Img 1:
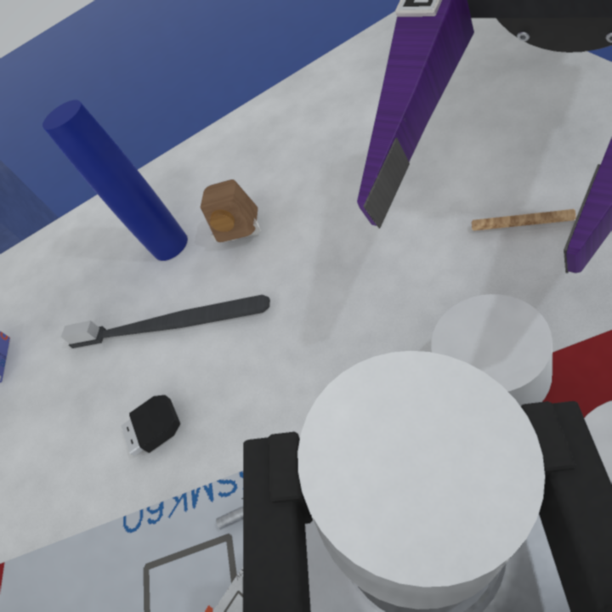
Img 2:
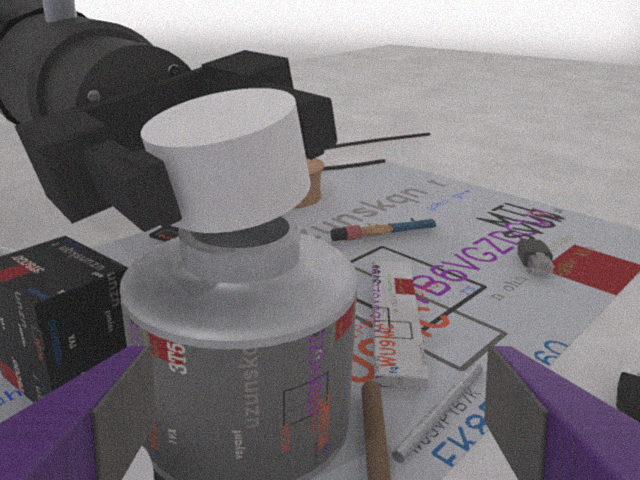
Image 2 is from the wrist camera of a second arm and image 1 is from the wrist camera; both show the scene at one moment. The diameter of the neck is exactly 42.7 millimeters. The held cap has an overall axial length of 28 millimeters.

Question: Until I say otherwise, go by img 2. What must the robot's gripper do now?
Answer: Swing the held cap's top 11° right and 6° to the far side, pivoting on its bottom. Move the held cap 5.1 mm to the far side. Then push it straight on.
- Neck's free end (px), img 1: (416, 531)
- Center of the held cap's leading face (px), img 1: (412, 496)
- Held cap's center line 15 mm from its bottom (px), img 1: (414, 475)
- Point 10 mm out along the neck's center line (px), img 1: (409, 521)
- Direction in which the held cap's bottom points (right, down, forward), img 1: [0.13, 0.59, 0.79]
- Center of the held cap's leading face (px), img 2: (239, 195)
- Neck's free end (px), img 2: (240, 226)
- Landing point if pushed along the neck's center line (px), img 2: (240, 232)
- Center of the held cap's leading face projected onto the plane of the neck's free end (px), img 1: (422, 511)
